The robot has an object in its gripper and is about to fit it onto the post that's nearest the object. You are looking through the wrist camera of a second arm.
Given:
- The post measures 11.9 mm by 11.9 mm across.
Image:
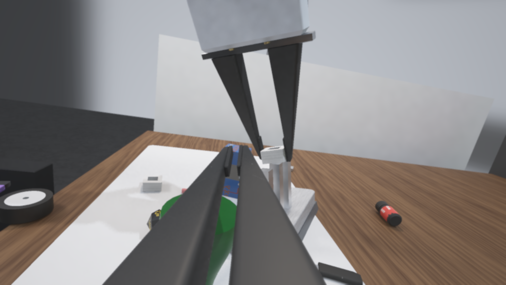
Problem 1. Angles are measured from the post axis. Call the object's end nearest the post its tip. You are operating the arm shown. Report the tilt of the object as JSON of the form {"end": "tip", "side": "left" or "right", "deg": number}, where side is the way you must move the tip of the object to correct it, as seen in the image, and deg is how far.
{"end": "tip", "side": "left", "deg": 7}
